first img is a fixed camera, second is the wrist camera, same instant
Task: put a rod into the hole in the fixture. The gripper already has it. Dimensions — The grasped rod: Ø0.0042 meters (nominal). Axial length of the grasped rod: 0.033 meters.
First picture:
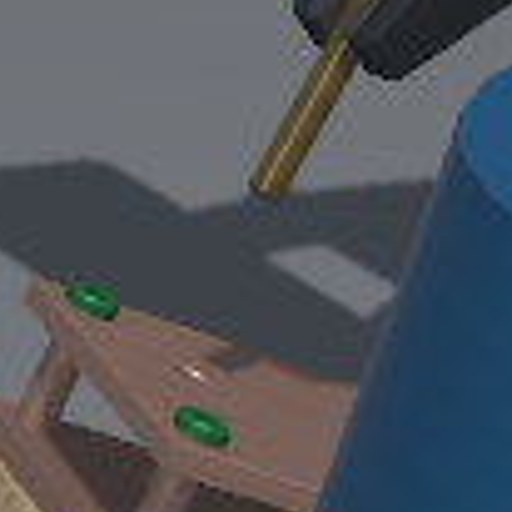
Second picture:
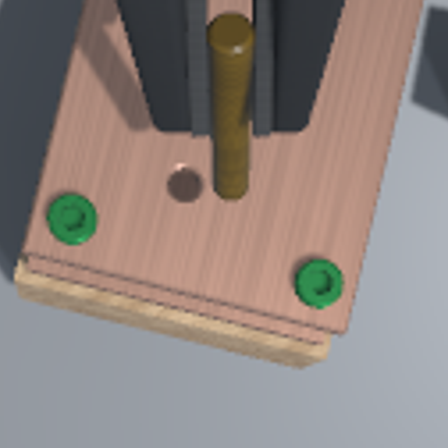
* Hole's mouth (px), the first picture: (192, 376)
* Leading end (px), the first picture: (262, 195)
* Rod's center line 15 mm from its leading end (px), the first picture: (325, 83)
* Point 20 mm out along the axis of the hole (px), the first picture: (264, 226)
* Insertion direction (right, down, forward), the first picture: [-0.39, 0.90, 0.19]
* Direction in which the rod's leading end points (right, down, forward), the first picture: [-0.50, 0.87, -0.02]
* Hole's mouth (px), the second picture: (184, 183)
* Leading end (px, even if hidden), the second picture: (230, 185)
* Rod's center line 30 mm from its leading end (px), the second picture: (230, 47)
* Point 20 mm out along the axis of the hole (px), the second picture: (199, 146)
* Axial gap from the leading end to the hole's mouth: 24.6 mm
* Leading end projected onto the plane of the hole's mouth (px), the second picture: (207, 225)
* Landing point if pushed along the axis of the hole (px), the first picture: (173, 381)

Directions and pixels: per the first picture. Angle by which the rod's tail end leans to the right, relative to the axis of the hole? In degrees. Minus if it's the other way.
3

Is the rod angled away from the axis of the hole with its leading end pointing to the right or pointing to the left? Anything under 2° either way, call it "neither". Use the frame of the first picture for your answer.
Left

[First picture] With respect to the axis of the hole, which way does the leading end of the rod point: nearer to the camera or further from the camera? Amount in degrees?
Nearer, 13°

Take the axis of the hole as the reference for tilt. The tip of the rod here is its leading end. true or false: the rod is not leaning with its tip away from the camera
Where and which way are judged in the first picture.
true

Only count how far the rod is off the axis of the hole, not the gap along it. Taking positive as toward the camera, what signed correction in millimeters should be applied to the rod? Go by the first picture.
-6.1 mm

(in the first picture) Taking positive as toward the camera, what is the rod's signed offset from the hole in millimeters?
+6.1 mm
